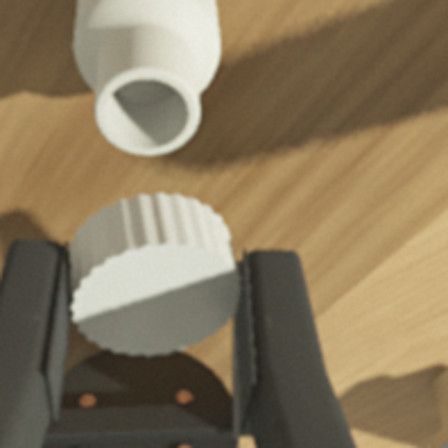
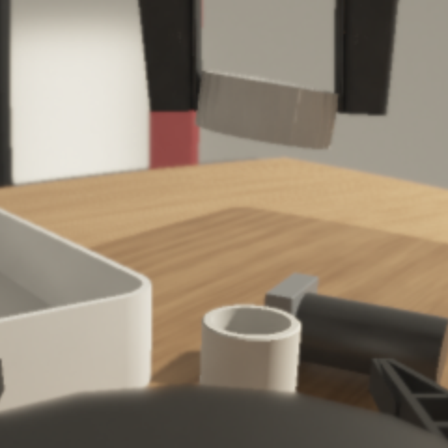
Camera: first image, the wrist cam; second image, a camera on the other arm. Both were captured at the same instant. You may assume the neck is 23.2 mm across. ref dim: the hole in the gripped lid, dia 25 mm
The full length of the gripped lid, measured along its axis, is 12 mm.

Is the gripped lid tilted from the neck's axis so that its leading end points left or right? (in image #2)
Left

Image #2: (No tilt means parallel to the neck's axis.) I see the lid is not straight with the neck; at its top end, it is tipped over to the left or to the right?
It is tipped to the right.

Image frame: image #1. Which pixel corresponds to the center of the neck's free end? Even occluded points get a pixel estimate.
[147, 114]

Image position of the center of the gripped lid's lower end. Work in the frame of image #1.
[149, 254]

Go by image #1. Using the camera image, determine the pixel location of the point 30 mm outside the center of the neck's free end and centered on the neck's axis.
[147, 208]

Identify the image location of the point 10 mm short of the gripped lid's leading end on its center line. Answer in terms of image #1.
[157, 295]

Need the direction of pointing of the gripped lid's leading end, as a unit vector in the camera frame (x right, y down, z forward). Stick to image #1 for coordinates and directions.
[-0.16, -0.76, 0.63]

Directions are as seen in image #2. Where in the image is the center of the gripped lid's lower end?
[262, 134]

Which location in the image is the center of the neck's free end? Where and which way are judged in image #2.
[251, 320]

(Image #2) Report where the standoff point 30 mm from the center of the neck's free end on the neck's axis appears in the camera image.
[257, 194]

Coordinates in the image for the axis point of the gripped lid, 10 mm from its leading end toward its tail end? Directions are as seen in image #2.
[270, 90]

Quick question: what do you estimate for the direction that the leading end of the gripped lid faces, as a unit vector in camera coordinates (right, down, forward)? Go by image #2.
[-0.15, 0.91, 0.39]

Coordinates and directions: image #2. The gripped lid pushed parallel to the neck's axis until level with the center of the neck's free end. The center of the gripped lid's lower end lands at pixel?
[253, 319]

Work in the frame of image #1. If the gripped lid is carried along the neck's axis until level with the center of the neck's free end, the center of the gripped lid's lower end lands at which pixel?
[149, 111]

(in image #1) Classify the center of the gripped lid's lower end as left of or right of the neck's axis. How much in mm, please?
0.5 mm right

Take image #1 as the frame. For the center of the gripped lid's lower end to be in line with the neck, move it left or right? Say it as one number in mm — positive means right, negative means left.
-0.5
